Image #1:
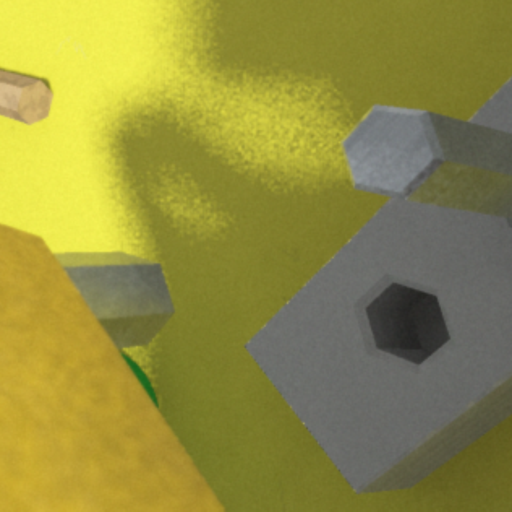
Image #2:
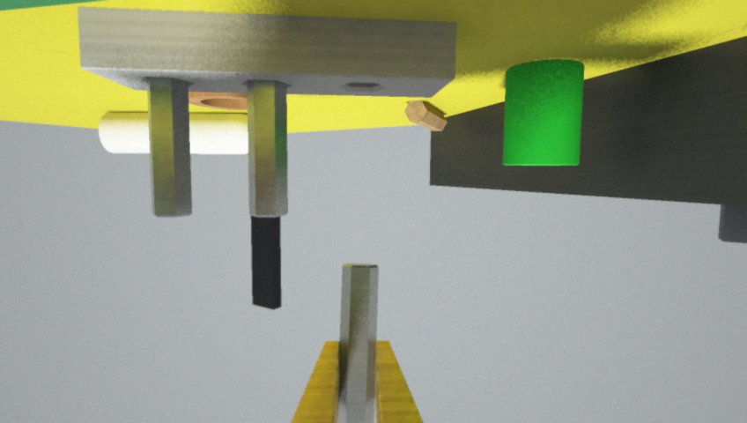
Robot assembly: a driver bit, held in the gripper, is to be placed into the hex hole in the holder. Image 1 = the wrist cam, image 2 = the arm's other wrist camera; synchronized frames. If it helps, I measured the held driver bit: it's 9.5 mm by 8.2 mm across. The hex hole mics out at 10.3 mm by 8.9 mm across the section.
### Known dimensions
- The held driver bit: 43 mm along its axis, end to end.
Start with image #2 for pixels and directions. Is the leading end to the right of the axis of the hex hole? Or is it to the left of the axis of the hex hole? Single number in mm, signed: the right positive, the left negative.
0

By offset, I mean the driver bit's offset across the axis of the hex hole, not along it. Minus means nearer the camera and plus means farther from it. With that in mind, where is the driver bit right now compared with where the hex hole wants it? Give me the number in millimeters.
+1 mm

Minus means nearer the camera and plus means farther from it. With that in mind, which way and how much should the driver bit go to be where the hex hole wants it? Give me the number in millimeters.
-1 mm

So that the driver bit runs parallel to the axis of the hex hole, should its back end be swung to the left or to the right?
right

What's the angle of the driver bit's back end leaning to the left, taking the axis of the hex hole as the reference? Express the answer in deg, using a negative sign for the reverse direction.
1.5

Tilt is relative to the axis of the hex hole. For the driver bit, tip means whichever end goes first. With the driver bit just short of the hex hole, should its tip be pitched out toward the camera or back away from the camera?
Out toward the camera

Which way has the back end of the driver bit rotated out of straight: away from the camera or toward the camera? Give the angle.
Toward the camera, 8.3°
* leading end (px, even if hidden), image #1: (137, 296)
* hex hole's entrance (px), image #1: (401, 322)
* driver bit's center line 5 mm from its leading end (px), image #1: (105, 299)
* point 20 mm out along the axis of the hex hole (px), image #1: (300, 317)
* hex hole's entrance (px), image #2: (362, 87)
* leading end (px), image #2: (360, 264)
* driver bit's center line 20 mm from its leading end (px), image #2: (358, 342)
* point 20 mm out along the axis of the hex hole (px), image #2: (361, 168)
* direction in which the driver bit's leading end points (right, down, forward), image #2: [0.03, -1.00, 0.06]
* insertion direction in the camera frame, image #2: [0.01, -1.00, -0.09]
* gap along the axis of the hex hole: 45 mm
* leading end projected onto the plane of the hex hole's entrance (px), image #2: (361, 88)
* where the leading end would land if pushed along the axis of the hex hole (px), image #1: (392, 312)

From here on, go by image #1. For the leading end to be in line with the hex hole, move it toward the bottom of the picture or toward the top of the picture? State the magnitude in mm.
1 mm down
